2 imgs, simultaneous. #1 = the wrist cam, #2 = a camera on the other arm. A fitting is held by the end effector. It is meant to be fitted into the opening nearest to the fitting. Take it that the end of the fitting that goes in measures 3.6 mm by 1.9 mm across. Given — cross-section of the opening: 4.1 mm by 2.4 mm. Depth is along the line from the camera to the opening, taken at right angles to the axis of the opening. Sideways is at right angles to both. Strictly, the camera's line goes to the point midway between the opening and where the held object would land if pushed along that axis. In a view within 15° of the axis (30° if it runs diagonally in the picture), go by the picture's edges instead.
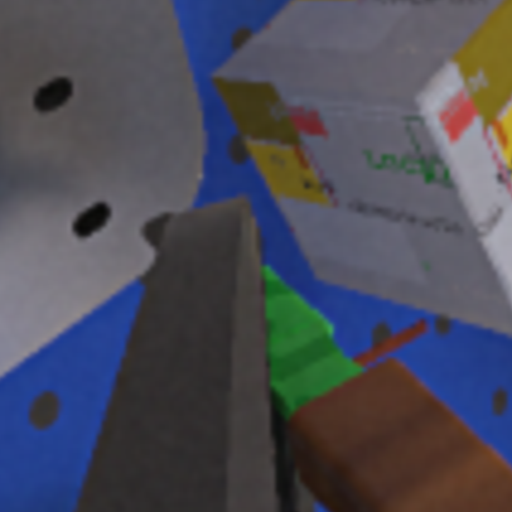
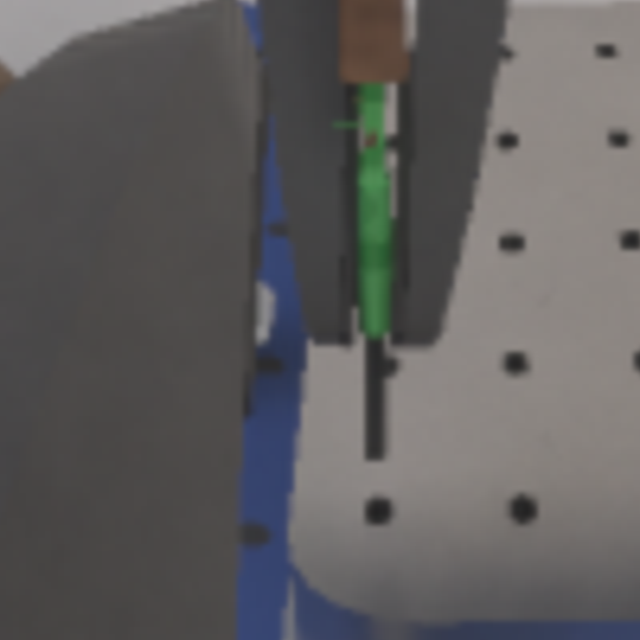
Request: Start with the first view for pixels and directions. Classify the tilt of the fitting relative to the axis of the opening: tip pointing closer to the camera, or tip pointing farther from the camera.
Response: farther
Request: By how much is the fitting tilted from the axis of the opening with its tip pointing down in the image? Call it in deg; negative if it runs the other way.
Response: -12
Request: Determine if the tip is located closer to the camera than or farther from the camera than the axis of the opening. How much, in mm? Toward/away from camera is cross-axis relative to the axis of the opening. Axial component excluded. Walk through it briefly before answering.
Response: The first view: tip at [158, 225], opening at [92, 220]
The second view: tip at [376, 455], opening at [378, 510]
Let g be the gap along the axis, d the offset away from the first view's camera, and s the offset downward in the first view
s ≈ -1.8 mm
In the first view it looks 5.7 mm out along the axis: 0.63 g + 0.78 d + 0.01 s = 5.7
In the second view it looks 4.7 mm out along the axis: 0.81 g - 0.37 d + 0.46 s = 4.7
Solving: g = 7.4 mm, d = 1.3 mm
=> 1.3 mm farther
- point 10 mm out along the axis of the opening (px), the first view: [157, 247]
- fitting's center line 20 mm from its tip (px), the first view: [254, 323]
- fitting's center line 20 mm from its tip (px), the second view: [375, 233]
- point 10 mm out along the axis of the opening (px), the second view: [373, 417]
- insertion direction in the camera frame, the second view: [0.05, 0.95, 0.32]
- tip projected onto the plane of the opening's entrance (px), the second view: [379, 525]
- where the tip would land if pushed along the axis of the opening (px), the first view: [109, 206]
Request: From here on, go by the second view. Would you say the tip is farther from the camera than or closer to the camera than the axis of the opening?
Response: closer
